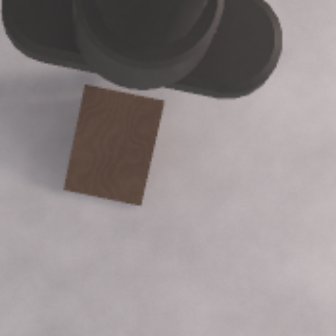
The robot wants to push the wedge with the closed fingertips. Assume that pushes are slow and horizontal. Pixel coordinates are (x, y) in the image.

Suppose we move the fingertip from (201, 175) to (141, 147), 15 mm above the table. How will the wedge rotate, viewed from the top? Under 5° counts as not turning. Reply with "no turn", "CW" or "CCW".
no turn
